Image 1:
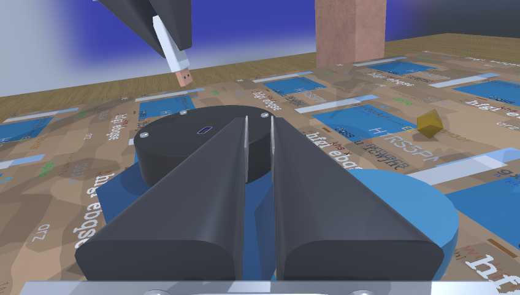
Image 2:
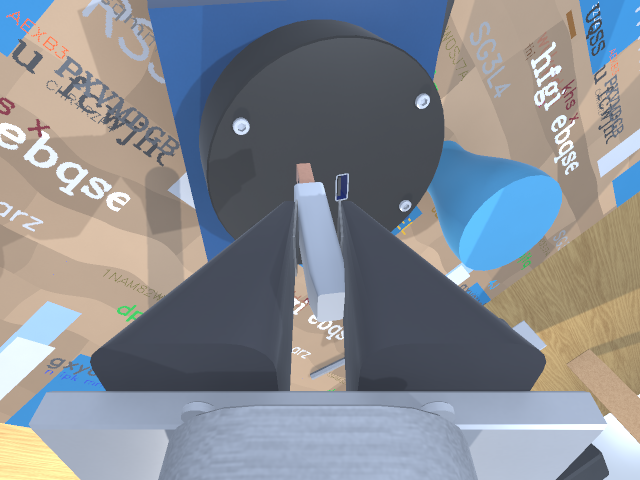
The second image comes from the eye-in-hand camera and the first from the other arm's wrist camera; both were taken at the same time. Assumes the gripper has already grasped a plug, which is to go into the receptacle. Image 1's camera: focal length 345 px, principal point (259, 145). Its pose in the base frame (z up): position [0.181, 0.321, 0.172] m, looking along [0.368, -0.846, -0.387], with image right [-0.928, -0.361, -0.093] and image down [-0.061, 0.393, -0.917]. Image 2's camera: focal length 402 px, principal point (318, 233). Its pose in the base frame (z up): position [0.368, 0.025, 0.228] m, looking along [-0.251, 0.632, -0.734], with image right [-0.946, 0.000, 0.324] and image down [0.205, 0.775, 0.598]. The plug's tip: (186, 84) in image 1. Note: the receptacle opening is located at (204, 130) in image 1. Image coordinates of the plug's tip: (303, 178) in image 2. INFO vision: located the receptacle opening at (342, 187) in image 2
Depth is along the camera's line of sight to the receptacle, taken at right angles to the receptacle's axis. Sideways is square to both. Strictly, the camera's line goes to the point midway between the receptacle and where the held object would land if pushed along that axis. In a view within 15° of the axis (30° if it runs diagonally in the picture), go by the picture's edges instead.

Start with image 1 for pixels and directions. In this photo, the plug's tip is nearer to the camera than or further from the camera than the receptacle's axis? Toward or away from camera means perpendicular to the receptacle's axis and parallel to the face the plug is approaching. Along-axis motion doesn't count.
Further
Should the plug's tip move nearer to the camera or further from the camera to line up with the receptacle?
Nearer
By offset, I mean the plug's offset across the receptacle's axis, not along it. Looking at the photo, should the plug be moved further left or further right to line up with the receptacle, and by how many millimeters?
Further right, 7.2 mm
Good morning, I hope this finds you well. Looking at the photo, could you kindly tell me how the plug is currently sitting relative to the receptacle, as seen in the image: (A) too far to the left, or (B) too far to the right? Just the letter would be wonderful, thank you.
A
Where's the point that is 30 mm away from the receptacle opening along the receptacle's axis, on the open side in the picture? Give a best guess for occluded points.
(198, 89)
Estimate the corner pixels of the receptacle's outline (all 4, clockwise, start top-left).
(197, 133), (206, 127), (211, 127), (203, 133)
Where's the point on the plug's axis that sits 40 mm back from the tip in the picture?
(167, 32)
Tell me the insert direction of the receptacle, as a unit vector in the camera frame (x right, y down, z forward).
[0.09, 0.92, 0.39]
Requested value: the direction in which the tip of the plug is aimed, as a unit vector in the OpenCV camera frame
[0.28, 0.88, 0.39]
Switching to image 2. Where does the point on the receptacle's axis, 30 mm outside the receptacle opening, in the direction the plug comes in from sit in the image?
(370, 227)
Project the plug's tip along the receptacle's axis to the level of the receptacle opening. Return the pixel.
(282, 142)
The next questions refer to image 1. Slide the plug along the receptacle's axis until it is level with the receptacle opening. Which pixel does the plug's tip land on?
(192, 117)
